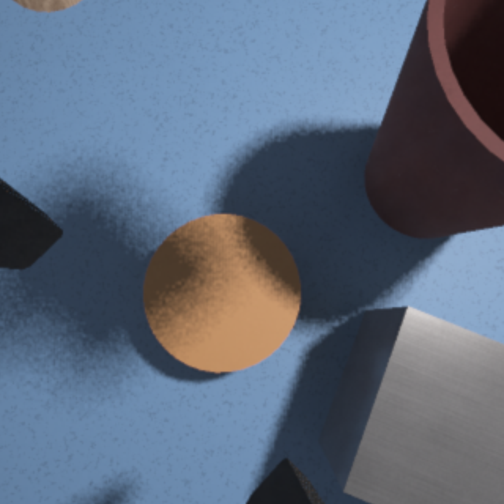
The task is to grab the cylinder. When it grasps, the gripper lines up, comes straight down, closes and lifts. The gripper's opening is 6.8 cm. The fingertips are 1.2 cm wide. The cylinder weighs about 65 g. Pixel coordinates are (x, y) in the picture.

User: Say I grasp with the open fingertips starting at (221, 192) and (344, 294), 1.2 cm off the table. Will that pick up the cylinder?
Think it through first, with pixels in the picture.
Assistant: Way in: clear.
The fingers overlap it by 1.2 cm from their tips.
They only catch its edge, so the first finger pushes it aside.
Answer: No
